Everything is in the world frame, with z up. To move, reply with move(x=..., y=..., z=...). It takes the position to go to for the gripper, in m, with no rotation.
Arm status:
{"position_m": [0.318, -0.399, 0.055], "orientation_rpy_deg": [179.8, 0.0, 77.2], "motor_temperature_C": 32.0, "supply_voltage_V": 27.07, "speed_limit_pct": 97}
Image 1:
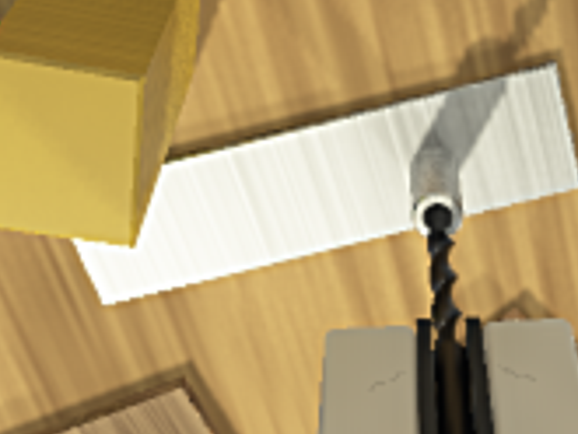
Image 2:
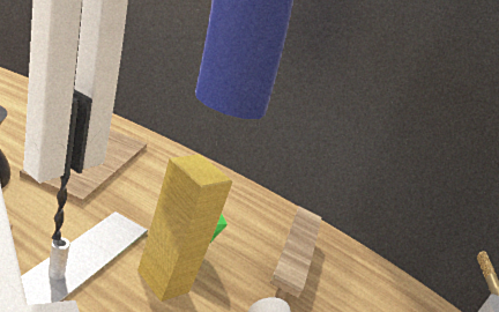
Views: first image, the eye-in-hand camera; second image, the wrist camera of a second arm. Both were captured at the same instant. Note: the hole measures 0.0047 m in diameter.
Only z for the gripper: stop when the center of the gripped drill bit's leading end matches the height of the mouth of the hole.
move(x=0.318, y=-0.399, z=0.055)
